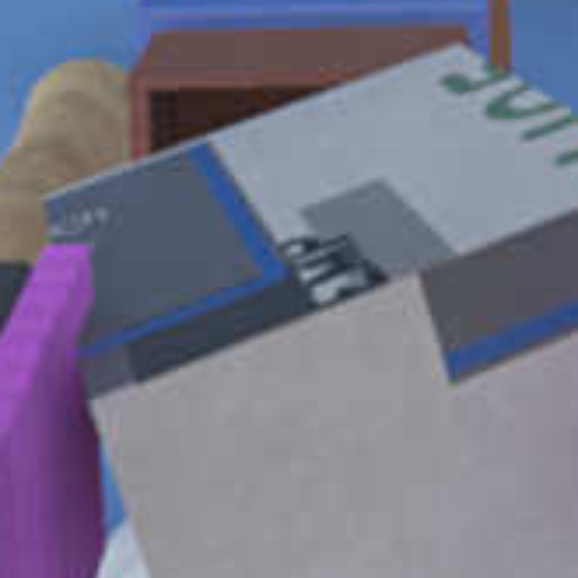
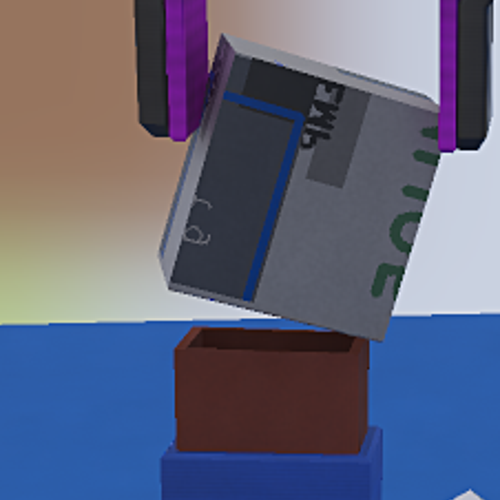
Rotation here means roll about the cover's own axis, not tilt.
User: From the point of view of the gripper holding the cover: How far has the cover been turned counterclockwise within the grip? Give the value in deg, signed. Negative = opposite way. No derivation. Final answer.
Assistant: 15.2
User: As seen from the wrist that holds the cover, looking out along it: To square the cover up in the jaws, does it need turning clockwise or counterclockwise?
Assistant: clockwise
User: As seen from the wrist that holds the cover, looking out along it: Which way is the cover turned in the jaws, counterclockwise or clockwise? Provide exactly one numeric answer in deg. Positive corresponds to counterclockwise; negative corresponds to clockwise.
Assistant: 15.2
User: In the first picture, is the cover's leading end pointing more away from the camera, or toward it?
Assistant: away
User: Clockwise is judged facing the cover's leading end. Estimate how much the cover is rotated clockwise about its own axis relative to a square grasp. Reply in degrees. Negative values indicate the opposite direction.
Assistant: 15.2
